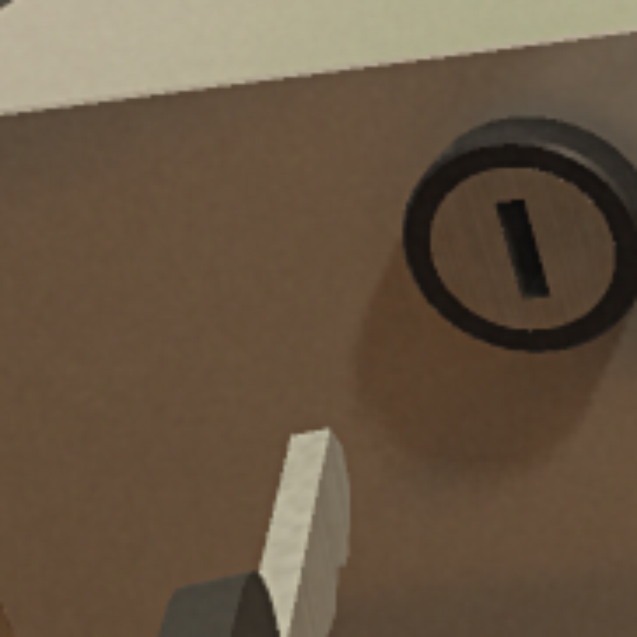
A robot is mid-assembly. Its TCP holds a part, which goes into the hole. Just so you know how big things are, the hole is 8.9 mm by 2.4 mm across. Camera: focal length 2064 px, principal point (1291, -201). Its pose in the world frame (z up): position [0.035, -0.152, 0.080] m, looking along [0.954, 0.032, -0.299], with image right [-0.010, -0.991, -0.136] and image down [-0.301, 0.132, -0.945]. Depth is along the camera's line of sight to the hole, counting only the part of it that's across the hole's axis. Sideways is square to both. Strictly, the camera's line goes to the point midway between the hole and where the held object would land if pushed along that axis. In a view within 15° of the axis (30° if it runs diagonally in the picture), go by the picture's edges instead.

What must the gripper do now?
Swing the part's rear end 13 deg left and 14 deg away from the camera, pivoting on its leading end. Turn it 5 deg counterclockwise, as seen from its rear end. Move the part 2.5 mm right and 2.3 mm away from the camera. Then push it straight in.
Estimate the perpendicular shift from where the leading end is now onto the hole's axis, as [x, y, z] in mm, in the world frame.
[0.0, -0.2, -3.4]
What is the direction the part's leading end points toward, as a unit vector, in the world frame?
[0.95, 0.32, -0.02]
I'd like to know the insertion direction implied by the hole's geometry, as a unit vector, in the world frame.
[1.00, 0.00, 0.00]
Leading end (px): (327, 468)
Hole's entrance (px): (523, 249)
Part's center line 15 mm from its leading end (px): (300, 604)
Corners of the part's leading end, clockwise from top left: (305, 454), (342, 446), (349, 482), (312, 490)
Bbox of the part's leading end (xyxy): [305, 446, 349, 490]
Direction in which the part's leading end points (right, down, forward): [-0.33, -0.22, 0.92]
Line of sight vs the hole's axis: 35 deg
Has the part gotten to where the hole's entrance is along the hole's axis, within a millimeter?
No
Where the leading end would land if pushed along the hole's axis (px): (510, 212)
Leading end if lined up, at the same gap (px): (344, 512)
